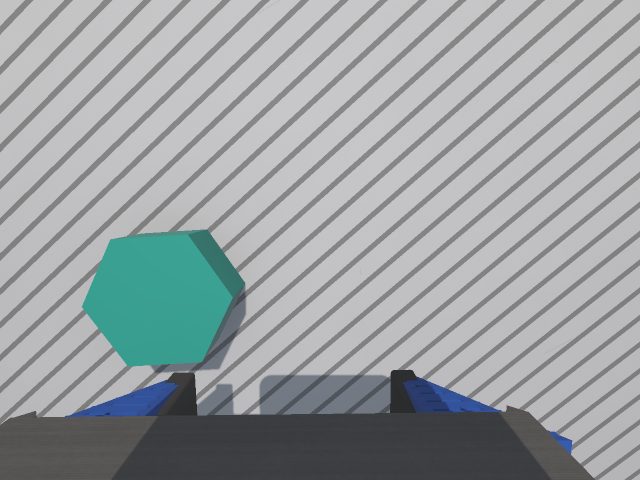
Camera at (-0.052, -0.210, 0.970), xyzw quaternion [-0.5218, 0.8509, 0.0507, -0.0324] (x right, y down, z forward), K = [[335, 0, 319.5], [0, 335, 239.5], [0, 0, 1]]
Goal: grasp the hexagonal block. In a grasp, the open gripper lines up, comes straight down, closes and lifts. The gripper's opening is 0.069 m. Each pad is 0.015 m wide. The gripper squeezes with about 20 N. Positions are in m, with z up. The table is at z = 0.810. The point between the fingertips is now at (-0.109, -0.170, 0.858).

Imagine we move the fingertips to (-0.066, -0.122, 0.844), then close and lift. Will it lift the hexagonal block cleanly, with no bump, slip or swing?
No.

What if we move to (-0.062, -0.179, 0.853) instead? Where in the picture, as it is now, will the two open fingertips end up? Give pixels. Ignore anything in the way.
(158, 265) and (351, 263)

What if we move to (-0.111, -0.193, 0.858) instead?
(255, 372) and (450, 369)

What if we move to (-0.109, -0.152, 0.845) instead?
(167, 396) and (340, 394)

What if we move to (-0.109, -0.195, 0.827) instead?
(270, 331) and (424, 329)

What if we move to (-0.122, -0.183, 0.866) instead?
(239, 423) and (445, 421)

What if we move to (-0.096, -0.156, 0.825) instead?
(181, 341) and (333, 339)
